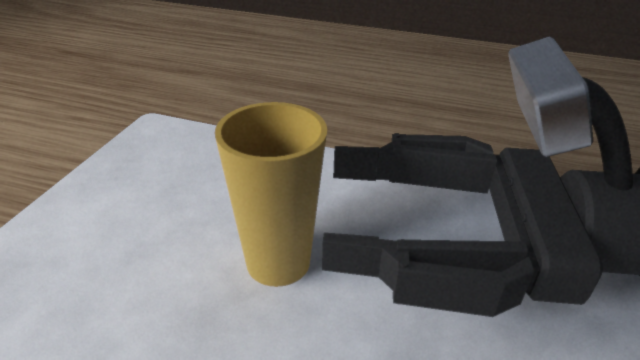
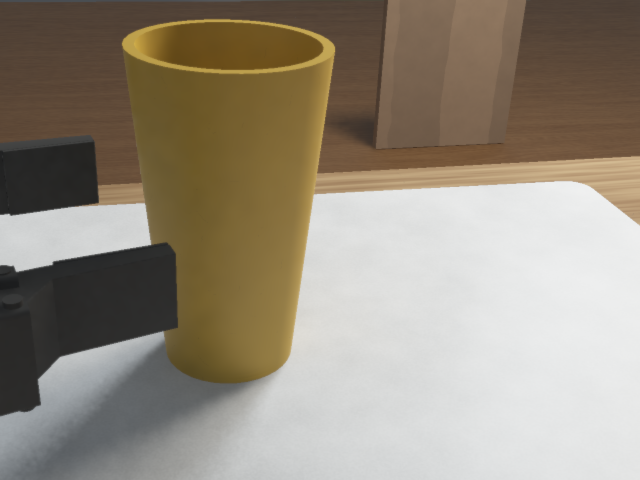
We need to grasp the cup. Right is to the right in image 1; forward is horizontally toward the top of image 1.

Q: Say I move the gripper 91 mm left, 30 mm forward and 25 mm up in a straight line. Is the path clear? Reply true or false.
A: false
